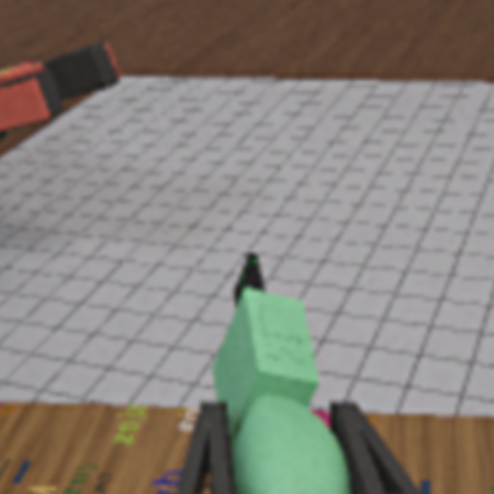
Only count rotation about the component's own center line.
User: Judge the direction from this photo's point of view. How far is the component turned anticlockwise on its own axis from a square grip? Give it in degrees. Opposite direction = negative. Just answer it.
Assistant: -17
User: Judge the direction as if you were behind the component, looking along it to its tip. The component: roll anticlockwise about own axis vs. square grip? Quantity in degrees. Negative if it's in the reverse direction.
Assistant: -17
